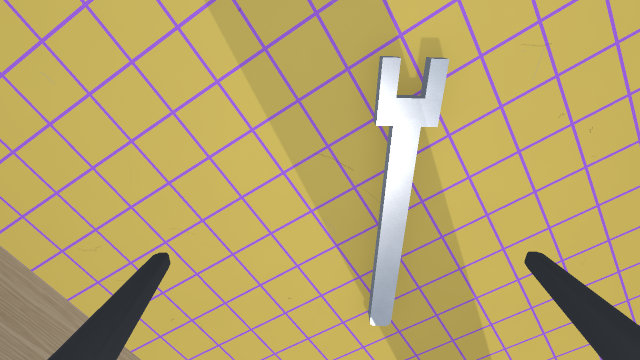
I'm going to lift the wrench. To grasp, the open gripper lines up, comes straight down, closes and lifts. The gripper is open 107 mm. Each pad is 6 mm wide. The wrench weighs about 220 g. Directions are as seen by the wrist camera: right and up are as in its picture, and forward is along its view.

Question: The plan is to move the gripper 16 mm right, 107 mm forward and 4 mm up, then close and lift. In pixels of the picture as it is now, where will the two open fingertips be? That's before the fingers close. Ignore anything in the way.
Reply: (273, 211) and (446, 211)

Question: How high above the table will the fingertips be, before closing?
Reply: 5 mm

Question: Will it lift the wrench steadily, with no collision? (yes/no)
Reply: yes
